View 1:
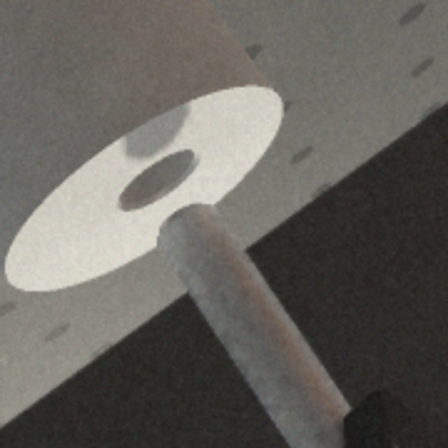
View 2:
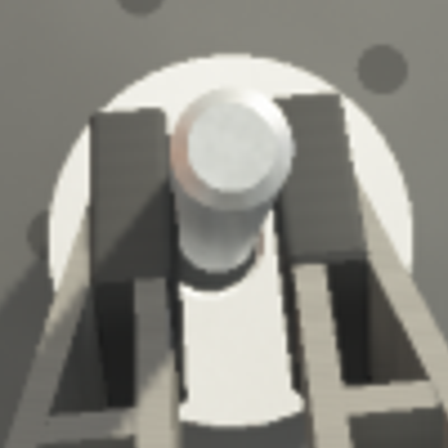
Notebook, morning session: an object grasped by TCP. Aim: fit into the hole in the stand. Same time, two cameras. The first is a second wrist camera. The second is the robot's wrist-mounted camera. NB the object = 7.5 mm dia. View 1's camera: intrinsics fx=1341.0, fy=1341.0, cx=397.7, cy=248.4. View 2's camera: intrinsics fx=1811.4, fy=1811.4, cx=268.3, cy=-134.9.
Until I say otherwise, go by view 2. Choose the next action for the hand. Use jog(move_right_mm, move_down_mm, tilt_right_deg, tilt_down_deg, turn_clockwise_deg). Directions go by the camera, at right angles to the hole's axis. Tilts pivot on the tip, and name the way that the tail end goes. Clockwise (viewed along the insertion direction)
jog(-0.7, 0.5, -1, -2, 0)
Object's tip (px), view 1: x=180, y=217
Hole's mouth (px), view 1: x=159, y=180
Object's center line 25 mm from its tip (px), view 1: x=306, y=406
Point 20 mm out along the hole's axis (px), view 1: x=263, y=326
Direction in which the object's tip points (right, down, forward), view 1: [-0.56, -0.79, 0.23]
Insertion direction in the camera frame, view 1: [-0.59, -0.78, 0.20]
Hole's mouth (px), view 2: x=209, y=242
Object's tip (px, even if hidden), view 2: x=216, y=232
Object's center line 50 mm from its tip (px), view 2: x=226, y=176
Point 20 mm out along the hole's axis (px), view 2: x=208, y=217
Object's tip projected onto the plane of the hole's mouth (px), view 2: x=217, y=237
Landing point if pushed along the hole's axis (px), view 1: x=157, y=184
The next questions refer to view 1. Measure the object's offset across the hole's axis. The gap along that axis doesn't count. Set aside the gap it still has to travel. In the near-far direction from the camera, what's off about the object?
It's too far from the camera.
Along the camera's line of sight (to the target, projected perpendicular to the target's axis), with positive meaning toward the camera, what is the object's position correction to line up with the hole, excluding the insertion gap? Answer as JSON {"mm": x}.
{"mm": 1}
